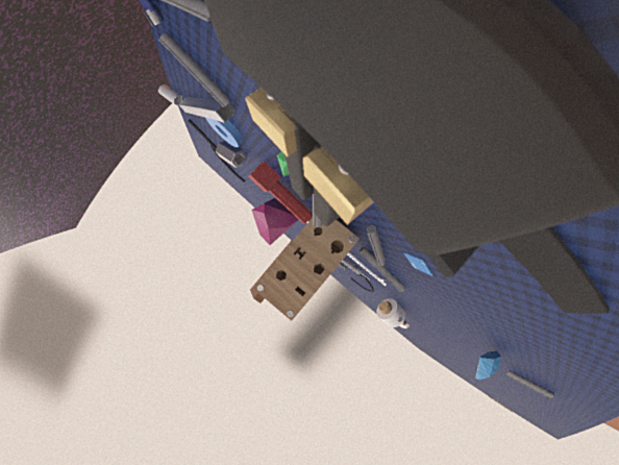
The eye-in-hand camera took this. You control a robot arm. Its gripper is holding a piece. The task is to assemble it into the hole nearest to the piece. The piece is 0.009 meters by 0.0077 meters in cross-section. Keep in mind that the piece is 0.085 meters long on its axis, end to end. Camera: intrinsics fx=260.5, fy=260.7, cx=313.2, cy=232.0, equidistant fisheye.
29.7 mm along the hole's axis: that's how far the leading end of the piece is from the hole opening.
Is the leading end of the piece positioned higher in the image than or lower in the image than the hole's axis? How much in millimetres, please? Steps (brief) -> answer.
Leading end at (318, 222), hole at (318, 231)
Gap along the axis ≈ 29.7 mm
Pushed straight in, it lands at (317, 229)
Its miss has a component of 2.0 px up in the image
Scale that way ≈ 1.01 px/mm
Offset = 2.0 / 1.01 = 2.0 mm
So: Higher, 2.0 mm
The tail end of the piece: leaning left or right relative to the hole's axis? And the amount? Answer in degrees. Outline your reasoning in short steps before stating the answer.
Leading end at (318, 222)
10 mm back along its center line: (318, 220)
If it were straight, that would be at (318, 220)
The difference has a component of 0.0 px right
At about 1.21 px/mm, that's 0.0 / 1.21 = 0.0 mm
Its tail end leans asin(0.0 / 10) = 0° that way
So: 0°
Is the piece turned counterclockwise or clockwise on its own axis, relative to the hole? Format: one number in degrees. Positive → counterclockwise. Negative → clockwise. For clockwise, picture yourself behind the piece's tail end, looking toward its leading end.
-14
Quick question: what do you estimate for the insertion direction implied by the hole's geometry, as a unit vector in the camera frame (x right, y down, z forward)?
[0.00, 0.17, 0.98]
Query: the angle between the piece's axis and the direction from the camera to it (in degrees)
12°
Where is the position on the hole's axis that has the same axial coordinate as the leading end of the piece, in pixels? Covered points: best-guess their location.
(318, 225)
